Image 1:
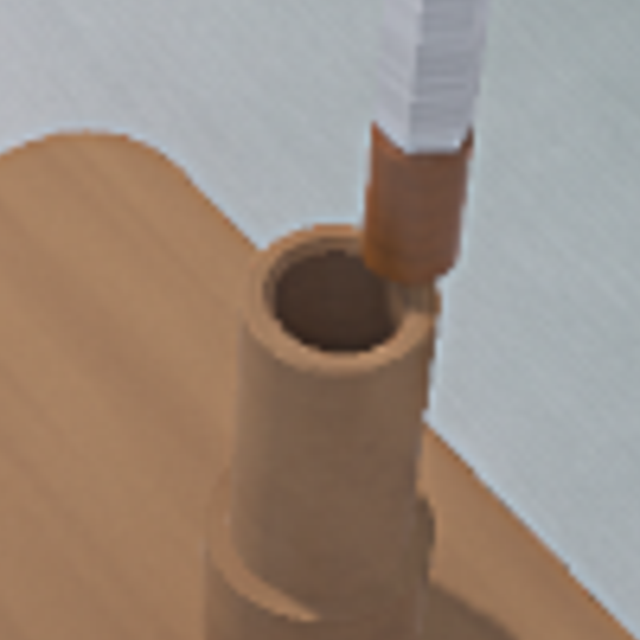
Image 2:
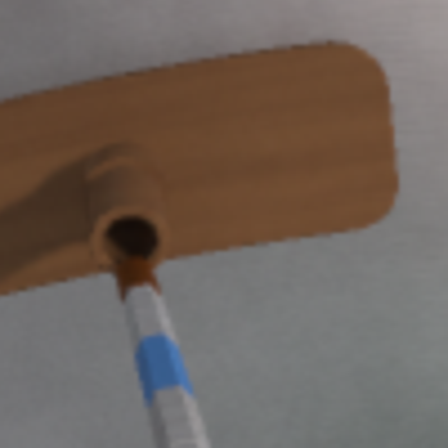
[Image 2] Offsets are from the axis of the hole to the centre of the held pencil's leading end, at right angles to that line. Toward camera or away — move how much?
6 mm toward the camera.
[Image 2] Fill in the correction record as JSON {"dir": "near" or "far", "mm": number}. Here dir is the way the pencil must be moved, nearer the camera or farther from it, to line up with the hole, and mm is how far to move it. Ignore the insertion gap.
{"dir": "near", "mm": 6}
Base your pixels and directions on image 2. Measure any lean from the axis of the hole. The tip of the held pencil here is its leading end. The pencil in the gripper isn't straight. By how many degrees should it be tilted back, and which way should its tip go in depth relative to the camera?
3°, tip away from the camera
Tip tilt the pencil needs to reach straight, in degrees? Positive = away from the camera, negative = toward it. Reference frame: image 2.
+3°
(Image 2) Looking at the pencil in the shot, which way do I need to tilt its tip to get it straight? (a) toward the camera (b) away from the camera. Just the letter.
b
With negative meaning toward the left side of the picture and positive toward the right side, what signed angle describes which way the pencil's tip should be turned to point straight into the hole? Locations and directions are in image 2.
+4°
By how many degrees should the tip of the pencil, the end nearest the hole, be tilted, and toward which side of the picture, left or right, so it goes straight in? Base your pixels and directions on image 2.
4° to the right
